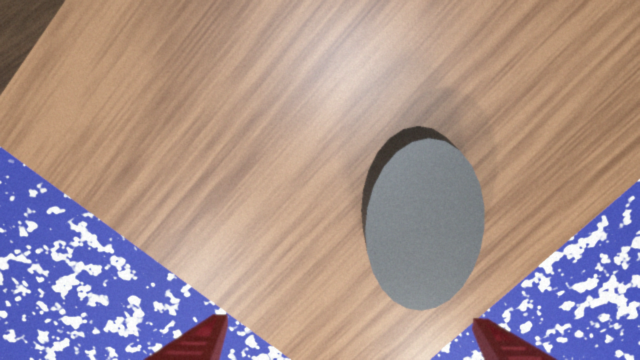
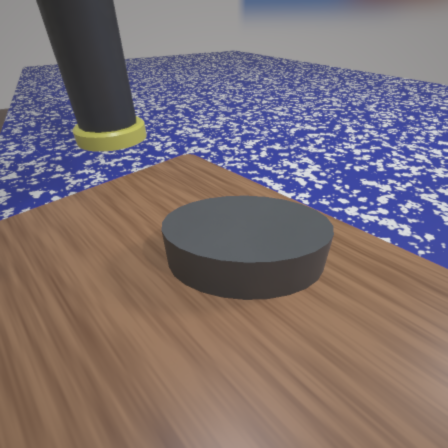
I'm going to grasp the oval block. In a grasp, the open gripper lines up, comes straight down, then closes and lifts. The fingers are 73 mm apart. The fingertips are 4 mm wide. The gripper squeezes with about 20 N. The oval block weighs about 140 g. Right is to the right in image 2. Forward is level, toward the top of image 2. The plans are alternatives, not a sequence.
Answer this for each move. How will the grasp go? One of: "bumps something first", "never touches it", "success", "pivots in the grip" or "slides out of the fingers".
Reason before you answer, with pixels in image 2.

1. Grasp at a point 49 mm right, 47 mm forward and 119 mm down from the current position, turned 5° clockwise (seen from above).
Open fingertips: (277, 260) and (281, 187)
Their height above the table: 34 mm
Way in: clear.
Between the pads: nothing. They close 3 mm short of it.
Answer: never touches it

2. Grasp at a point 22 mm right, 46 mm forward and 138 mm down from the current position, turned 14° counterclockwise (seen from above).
Open fingertips: (225, 211) and (244, 287)
Their height above the table: 14 mm
Way in: clear.
The fingers overlap it by 16 mm from their tips.
Width at the pads: 65 mm
Once gripped, the pads press on it head-on.
Weight: about 140 g
Center of mass: (245, 242), 7 mm horizontally from the middle of where it's gripped
The pads can hold that.
Answer: success

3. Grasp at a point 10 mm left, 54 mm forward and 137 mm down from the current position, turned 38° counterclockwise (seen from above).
Open fingertips: (164, 208) and (212, 268)
Their height above the table: 16 mm
Way in: a finger hits the oval block at (212, 256).
Answer: bumps something first

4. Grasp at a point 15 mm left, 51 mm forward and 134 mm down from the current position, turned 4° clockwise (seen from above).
Open fingertips: (155, 275) and (190, 202)
Their height above the table: 19 mm
Way in: clear.
The fingers overlap it by 11 mm from their tips.
They meet a corner or a slope.
That's too steep for friction to hold.
Answer: slides out of the fingers

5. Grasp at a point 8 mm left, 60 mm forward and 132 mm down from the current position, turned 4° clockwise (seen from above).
Open fingertips: (170, 262) and (200, 195)
Their height above the table: 21 mm
Way in: clear.
The fingers overlap it by 10 mm from their tips.
They meet a corner or a slope.
That's too steep for friction to hold.
Answer: slides out of the fingers

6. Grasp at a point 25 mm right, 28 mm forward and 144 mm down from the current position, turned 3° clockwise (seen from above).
Open fingertips: (232, 324) and (244, 232)
Their height above the table: 9 mm
Way in: a finger hits the oval block at (249, 204).
Answer: bumps something first
